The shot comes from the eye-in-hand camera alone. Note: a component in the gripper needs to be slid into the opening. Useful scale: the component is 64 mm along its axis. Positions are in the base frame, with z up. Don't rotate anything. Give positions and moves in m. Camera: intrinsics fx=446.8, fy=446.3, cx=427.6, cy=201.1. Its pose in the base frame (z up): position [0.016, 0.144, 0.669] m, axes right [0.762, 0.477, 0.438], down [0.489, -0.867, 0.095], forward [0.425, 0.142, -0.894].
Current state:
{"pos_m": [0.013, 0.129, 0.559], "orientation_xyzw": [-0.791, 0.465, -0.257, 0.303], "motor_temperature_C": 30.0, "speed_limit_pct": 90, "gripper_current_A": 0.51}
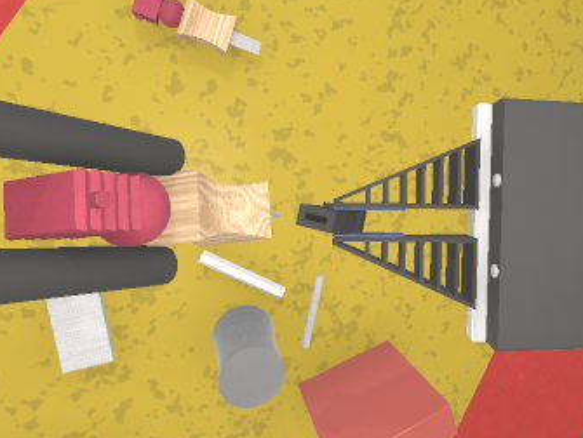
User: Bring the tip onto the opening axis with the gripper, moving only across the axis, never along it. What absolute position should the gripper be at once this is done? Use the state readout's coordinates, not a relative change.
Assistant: [0.013, 0.129, 0.559]

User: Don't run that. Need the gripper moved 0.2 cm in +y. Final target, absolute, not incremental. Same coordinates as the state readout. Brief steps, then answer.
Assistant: Now at [0.013, 0.129, 0.559]
Move by [0.000, 0.002, 0.000]
x: 0.013 + 0.000 = 0.013
y: 0.129 + 0.002 = 0.131
z: 0.559 + 0.000 = 0.559
Answer: [0.013, 0.131, 0.559]
